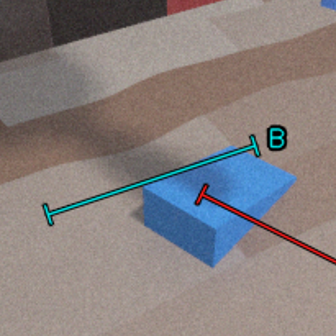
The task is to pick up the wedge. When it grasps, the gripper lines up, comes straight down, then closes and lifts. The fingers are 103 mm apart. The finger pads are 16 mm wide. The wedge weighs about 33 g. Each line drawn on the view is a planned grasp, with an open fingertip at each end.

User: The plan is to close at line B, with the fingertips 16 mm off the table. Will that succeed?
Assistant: No.
